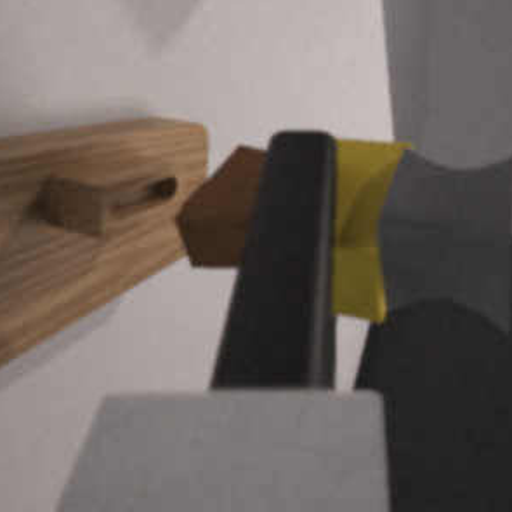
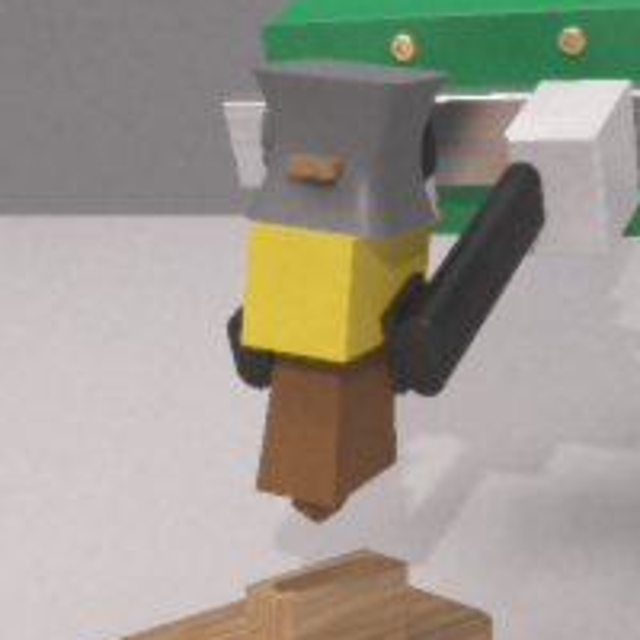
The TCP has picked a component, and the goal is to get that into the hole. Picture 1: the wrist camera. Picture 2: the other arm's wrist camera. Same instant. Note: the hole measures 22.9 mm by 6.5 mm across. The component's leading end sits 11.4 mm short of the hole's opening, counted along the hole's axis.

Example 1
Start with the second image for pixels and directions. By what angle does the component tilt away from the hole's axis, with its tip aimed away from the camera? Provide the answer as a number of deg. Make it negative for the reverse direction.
2

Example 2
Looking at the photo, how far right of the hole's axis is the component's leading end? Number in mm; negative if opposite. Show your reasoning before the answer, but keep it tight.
Tip at (326, 514), hole at (328, 574)
Gap along the axis ≈ 11.4 mm
Pushed straight in, it lands at (327, 578)
Its miss has a component of 0.7 px left
Scale that way ≈ 5.83 px/mm
Offset = 0.7 / 5.83 = 0.1 mm
=> -0.1

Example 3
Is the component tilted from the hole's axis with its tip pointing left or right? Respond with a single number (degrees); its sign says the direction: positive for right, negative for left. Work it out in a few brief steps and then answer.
Tip at (326, 514)
50 mm back along its center line: (343, 213)
If it were straight, that would be at (318, 210)
The difference has a component of 25.4 px right
At about 6.38 px/mm, that's 25.4 / 6.38 = 4.0 mm
Its tail end leans asin(4.0 / 50) = 5° that way, so its tip points left
=> -5

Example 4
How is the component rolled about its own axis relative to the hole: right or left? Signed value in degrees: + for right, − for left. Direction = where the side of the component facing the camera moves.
24

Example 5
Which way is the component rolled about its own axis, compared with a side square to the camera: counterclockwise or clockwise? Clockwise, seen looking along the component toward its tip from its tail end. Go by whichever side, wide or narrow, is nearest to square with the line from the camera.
clockwise

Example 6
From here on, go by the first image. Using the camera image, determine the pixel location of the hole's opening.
(147, 197)

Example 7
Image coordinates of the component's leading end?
(192, 198)

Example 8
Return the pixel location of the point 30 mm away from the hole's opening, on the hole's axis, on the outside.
(260, 221)

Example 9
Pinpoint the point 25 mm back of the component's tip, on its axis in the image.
(288, 210)

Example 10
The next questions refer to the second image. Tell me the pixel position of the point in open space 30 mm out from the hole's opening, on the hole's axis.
(323, 403)

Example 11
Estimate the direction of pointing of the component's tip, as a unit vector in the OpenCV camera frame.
[-0.07, 0.91, 0.41]

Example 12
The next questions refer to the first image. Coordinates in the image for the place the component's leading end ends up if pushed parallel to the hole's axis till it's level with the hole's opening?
(151, 190)

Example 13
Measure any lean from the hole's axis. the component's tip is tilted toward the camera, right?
no
